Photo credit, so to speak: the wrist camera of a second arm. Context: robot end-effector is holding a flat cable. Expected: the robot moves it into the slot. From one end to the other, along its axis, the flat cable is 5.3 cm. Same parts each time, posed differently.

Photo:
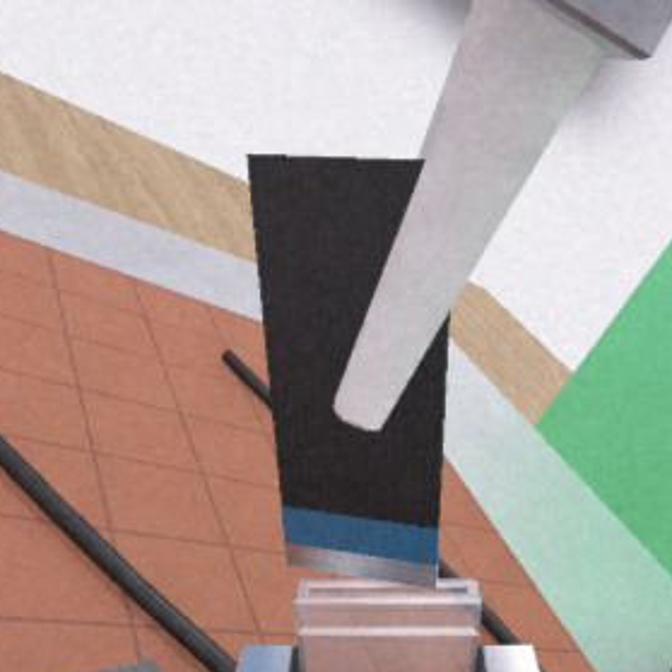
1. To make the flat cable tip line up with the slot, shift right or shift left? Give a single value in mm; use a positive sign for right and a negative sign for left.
4.0
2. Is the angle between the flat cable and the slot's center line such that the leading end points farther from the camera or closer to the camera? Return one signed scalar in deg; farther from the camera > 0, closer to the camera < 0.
0

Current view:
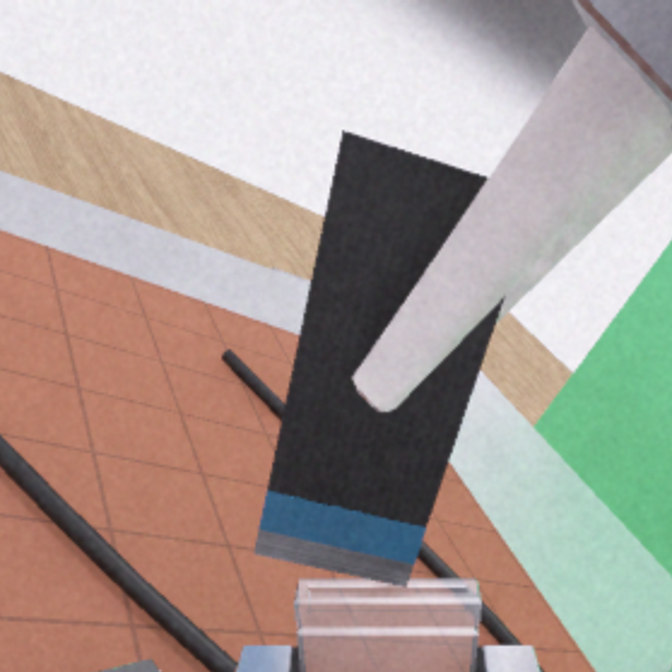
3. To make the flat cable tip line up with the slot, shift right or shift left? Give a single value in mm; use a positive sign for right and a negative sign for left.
8.1
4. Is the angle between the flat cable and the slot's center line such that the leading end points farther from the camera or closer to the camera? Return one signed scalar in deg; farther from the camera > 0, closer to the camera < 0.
-5

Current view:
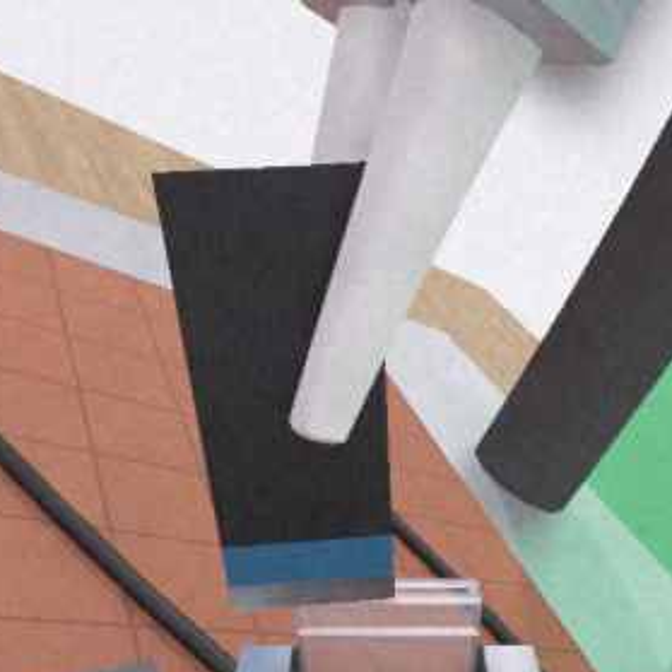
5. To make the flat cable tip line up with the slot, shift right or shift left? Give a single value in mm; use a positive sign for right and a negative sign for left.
10.5
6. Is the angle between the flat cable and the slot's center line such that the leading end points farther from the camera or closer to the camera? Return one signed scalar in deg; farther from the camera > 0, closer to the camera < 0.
-4

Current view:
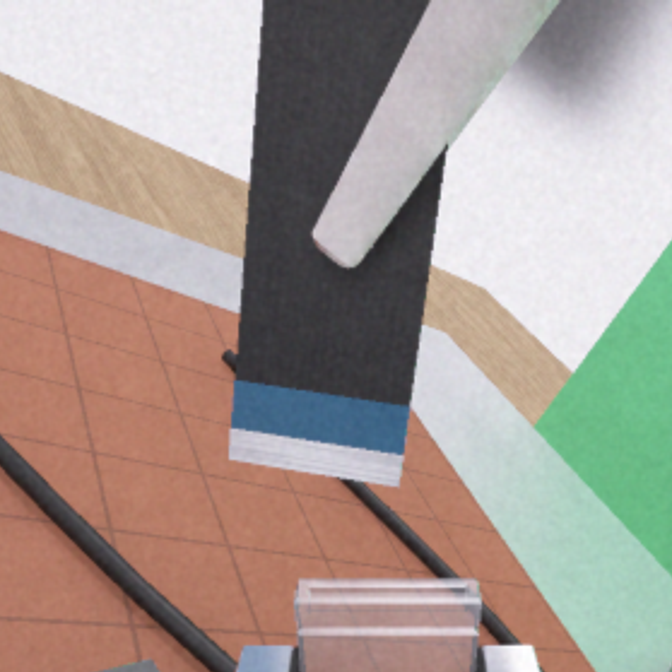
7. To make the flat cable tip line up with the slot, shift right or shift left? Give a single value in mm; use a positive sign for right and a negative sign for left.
9.7
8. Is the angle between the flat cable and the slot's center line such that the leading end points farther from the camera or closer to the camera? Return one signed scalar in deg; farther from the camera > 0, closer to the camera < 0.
-19

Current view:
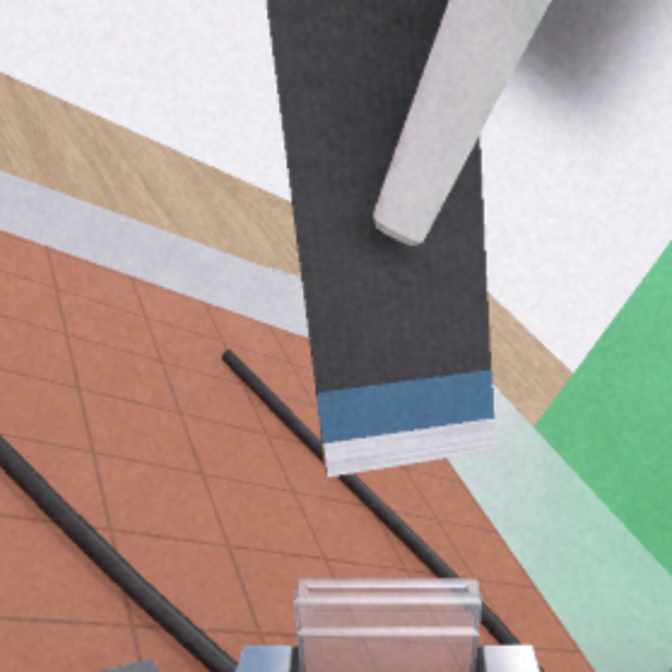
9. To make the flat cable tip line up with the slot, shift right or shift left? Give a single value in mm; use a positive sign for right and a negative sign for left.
-3.3
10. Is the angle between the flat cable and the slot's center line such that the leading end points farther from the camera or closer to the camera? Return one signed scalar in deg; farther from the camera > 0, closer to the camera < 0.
-16

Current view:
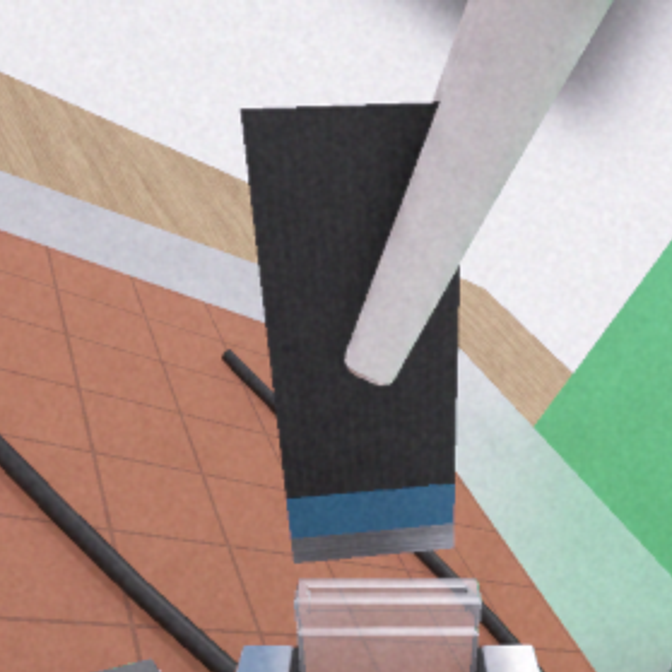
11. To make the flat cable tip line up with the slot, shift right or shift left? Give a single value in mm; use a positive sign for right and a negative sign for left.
1.9
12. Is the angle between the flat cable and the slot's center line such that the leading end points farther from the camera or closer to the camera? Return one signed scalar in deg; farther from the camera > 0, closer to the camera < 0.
-2

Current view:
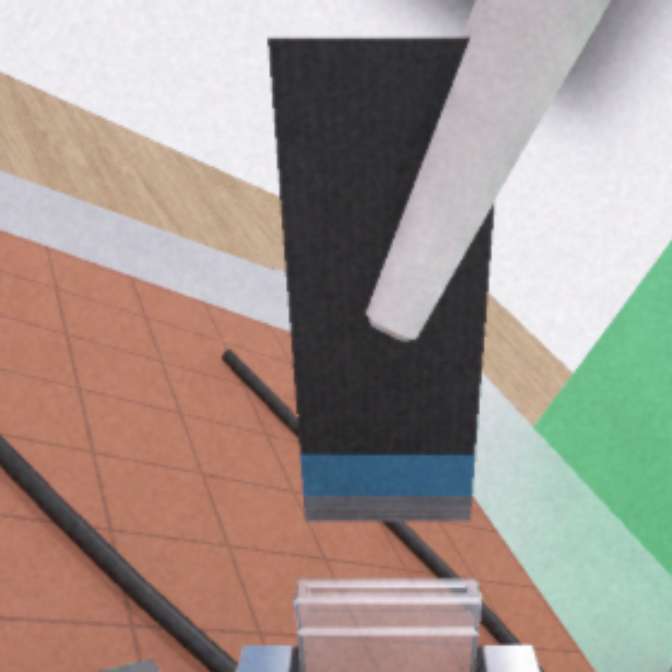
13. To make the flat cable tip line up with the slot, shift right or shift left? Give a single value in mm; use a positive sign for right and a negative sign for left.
0.0
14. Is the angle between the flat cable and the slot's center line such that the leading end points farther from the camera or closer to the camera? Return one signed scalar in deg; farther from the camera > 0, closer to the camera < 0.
0
